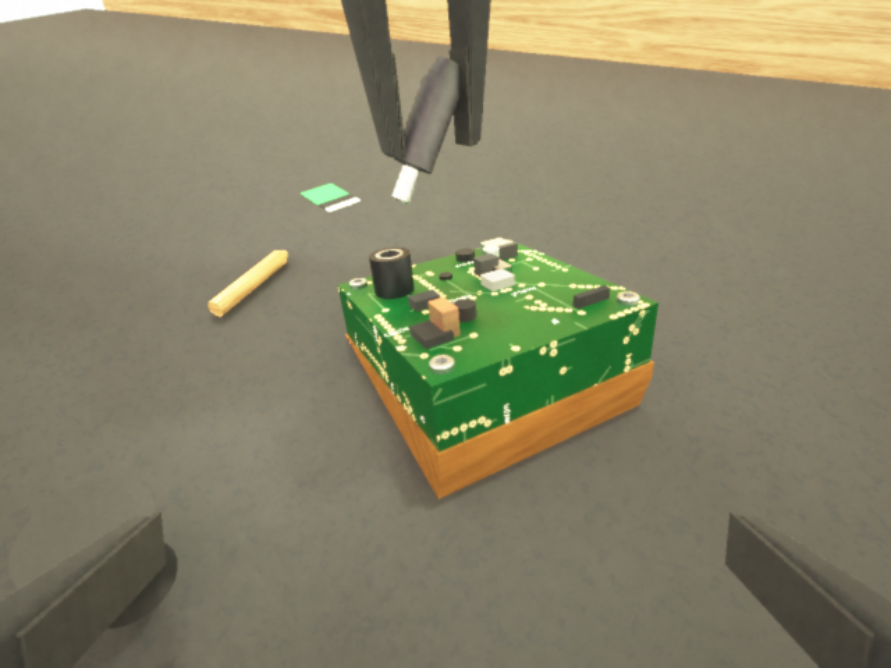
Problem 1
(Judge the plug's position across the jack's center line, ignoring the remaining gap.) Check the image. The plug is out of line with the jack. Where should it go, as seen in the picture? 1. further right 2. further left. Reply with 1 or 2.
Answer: 2
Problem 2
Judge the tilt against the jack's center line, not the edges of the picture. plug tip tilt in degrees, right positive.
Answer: -28
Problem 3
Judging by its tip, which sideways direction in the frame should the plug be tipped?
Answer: Right
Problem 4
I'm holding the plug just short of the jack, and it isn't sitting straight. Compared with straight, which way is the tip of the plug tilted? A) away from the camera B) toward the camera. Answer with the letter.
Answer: B
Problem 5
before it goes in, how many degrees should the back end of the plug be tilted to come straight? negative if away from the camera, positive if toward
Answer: +14°
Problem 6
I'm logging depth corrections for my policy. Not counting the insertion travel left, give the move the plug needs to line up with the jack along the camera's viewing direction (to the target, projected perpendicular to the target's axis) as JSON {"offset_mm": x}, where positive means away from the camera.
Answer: {"offset_mm": -6.9}
